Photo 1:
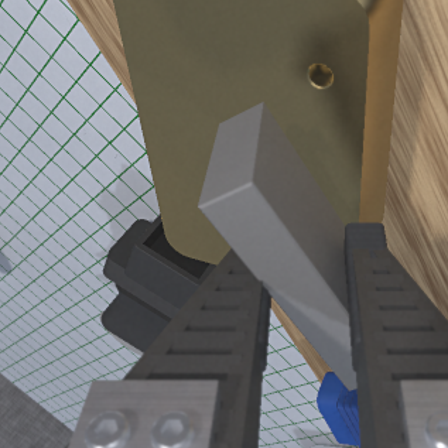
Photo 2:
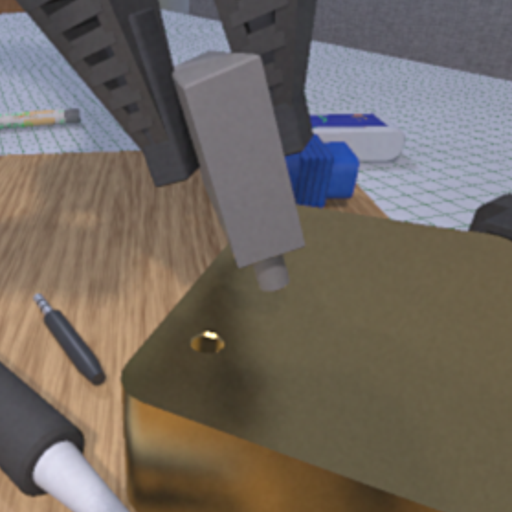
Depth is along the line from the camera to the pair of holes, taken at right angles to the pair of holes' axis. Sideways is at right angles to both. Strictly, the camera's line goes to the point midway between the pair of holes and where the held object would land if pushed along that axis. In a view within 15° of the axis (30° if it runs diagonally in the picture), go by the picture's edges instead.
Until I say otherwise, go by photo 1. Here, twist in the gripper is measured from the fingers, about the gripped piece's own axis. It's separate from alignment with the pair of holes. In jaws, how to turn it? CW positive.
+29°

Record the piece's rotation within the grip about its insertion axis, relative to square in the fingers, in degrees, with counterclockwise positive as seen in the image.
+29°

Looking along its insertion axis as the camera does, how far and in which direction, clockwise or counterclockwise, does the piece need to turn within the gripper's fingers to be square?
It needs to turn 29° clockwise in the fingers.

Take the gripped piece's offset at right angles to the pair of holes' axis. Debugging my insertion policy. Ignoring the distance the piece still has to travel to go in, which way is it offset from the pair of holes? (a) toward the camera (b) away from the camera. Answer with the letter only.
b

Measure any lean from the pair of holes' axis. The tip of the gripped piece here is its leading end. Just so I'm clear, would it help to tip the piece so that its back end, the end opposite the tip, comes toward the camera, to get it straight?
No

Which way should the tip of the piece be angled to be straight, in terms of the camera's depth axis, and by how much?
Toward the camera, 12°

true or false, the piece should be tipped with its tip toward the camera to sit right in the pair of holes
true

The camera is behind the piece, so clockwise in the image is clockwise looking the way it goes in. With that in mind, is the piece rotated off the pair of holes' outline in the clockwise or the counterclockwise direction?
It's rotated off in the counterclockwise direction.

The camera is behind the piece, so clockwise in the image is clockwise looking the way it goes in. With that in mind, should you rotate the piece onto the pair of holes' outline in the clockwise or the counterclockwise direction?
Rotate it in the clockwise direction.

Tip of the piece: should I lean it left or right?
Right.

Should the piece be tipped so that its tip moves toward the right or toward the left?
Its tip should move toward the right.

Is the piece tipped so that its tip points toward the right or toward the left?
Its tip points toward the left.

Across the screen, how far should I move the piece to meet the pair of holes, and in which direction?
1.7 mm to the left

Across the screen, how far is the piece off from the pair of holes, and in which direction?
1.7 mm to the right
